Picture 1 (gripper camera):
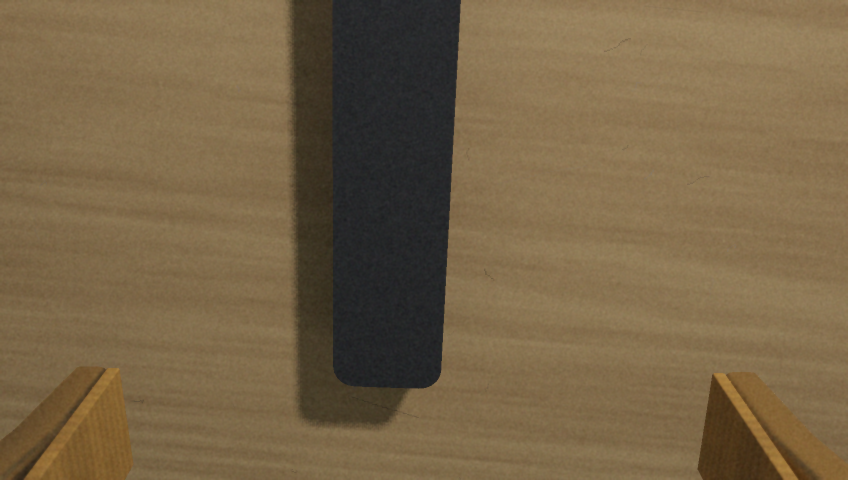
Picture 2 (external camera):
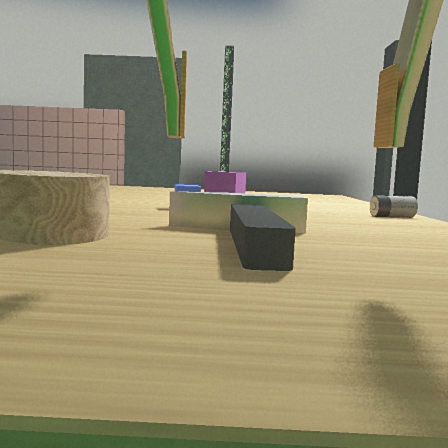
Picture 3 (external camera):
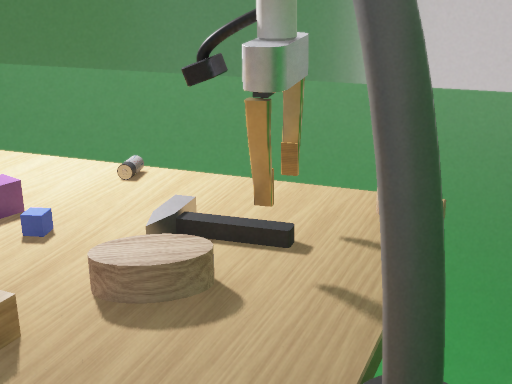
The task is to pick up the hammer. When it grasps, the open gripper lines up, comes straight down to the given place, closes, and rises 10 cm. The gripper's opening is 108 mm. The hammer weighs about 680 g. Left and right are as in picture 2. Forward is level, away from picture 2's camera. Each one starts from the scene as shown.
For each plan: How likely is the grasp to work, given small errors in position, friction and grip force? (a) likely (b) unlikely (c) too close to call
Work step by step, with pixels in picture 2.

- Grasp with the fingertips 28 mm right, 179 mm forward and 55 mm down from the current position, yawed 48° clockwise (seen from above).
Open fingertips: [243, 207] and [336, 219]
Their height above the table: 12 mm
Way in: clear.
The fingers overlap it by 18 mm from their tips.
They only catch its edge, so the first finger pushes it aside.
Answer: b

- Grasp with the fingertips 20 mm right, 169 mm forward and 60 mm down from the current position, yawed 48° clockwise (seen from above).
Open fingertips: [235, 213] and [328, 226]
Their height above the table: 7 mm
Way in: clear.
The fingers overlap it by 23 mm from their tips.
They meet a corner or a slope.
That's too steep for friction to hold.
Answer: b
